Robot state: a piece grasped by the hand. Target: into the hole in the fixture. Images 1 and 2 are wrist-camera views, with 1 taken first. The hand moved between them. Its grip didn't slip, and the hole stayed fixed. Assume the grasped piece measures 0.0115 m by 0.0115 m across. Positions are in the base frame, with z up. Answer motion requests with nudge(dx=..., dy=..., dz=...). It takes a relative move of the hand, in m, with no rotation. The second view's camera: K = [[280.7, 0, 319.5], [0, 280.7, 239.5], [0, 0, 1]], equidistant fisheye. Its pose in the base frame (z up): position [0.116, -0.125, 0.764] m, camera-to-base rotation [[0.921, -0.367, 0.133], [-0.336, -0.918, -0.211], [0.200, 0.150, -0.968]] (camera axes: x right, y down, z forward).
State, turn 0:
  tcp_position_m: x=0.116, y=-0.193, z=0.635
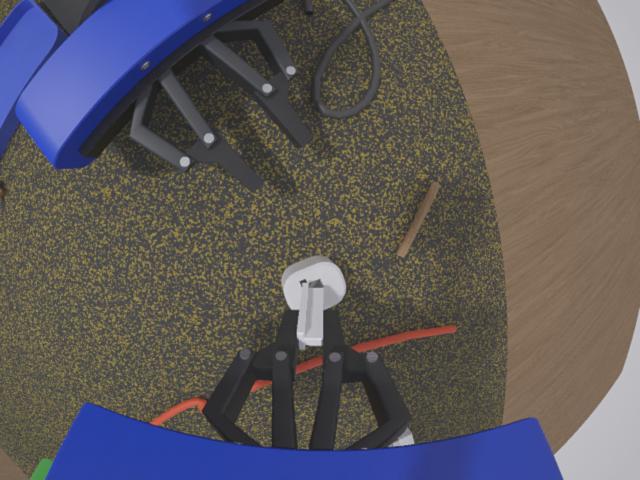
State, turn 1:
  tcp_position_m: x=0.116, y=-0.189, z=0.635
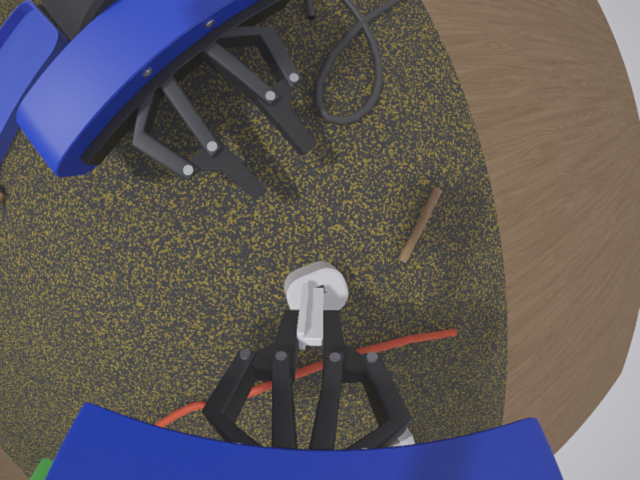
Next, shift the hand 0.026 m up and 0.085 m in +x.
nudge(dx=0.085, dy=0.000, dz=0.026)
